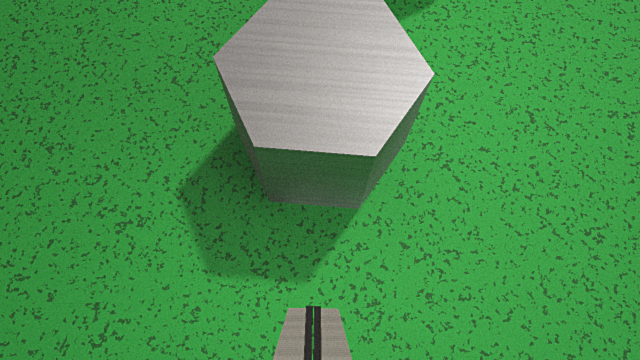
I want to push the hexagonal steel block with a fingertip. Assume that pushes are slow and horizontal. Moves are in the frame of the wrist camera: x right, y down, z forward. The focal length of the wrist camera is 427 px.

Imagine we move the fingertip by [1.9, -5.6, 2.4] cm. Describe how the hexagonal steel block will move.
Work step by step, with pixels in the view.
The push goes from [313, 321] to [382, 96].
In the view, it goes mostly up.
The center of mass is at [321, 105]. Projected to the push's height, it's at [322, 77].
The push's line passes right of the center of mass.
Pushing up, right of the center of mass, turns it counterclockwise.
Answer: It slides, and turns counterclockwise by about 30° (seen from above).
